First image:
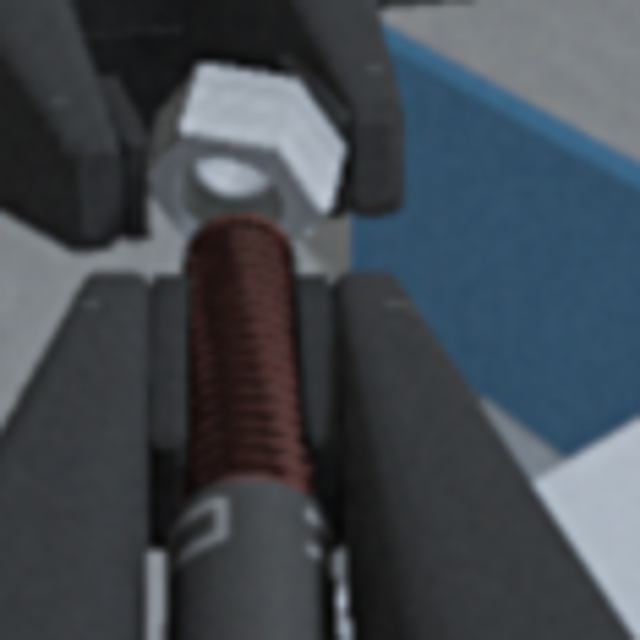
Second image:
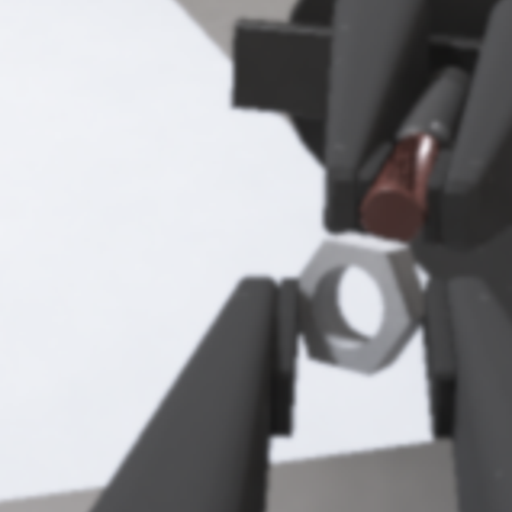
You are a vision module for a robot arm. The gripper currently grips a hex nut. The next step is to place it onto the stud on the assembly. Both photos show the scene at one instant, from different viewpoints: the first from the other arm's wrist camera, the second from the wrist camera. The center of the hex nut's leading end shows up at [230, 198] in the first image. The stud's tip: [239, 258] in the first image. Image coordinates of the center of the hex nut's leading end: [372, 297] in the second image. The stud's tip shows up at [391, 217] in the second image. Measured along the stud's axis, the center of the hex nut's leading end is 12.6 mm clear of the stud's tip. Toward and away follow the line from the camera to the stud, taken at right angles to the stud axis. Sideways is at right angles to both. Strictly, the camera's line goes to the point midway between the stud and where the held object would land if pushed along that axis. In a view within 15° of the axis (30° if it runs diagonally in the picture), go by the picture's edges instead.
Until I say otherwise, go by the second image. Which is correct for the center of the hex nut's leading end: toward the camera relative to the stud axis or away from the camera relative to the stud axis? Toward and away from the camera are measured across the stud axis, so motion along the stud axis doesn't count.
away

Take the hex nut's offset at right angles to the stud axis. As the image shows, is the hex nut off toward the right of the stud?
Yes

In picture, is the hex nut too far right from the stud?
Yes

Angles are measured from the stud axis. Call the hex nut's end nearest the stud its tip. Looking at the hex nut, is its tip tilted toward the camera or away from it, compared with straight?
away

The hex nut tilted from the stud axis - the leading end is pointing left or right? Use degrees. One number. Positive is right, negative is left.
18.5

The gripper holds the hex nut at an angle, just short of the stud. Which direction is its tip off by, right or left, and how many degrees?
Right, 18.5 degrees
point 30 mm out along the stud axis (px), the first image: [231, 24]
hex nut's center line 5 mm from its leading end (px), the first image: [245, 147]
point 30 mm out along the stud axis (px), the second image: [335, 333]
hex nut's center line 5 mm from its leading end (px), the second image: [353, 303]
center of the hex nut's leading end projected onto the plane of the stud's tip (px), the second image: [392, 252]
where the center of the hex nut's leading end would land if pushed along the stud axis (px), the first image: [233, 313]
